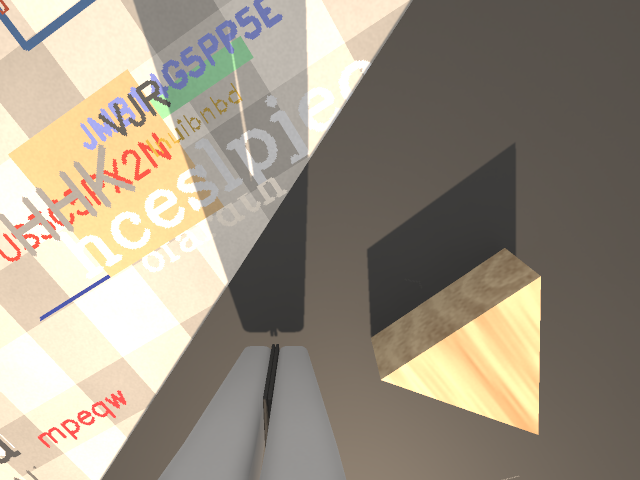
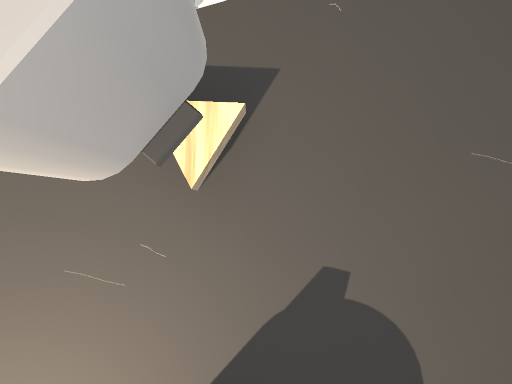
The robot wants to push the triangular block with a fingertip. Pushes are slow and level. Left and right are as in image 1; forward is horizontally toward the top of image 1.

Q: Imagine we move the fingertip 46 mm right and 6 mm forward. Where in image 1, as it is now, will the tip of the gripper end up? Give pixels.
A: [452, 344]

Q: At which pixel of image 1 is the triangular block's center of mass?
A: [472, 345]

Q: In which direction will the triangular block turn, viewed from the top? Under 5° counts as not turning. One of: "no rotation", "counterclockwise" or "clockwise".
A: no rotation

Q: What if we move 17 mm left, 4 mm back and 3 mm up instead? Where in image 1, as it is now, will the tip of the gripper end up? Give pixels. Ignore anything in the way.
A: [211, 386]
